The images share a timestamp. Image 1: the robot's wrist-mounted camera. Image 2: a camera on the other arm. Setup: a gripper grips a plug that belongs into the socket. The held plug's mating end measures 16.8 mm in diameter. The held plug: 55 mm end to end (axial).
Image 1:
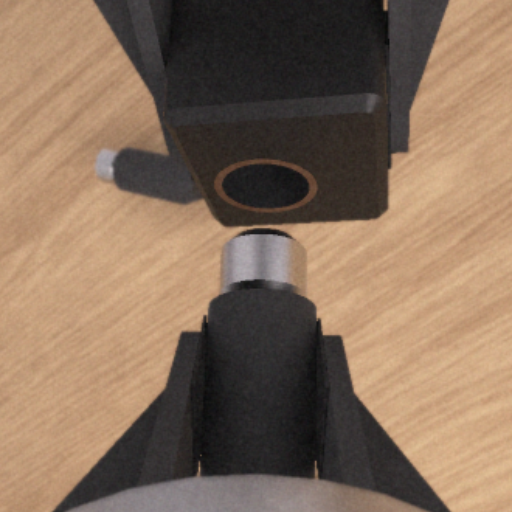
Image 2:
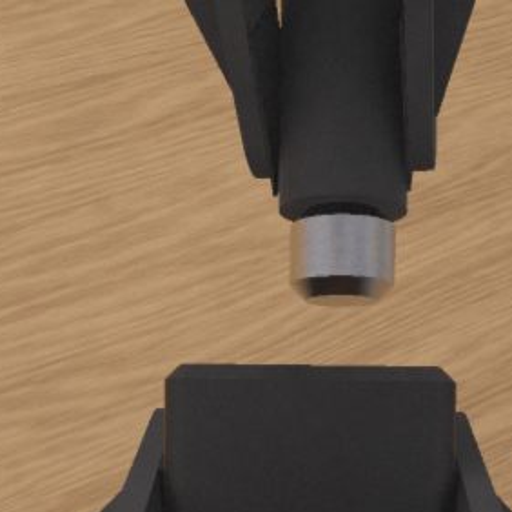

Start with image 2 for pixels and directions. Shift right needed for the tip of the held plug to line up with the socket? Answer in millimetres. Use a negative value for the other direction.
0

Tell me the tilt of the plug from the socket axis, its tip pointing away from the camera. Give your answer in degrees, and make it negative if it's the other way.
0

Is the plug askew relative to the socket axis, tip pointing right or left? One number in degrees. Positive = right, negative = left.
0
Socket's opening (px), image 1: (265, 187)
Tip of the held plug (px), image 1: (264, 241)
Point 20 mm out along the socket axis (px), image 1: (263, 279)
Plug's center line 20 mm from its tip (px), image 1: (261, 339)
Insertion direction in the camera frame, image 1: [0.01, -0.95, 0.30]
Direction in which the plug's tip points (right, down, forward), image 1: [0.01, -0.95, 0.30]
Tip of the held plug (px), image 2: (341, 301)
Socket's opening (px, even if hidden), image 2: (340, 376)
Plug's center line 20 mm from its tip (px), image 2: (343, 174)
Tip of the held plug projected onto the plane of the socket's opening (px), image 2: (340, 376)
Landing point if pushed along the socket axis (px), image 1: (265, 187)
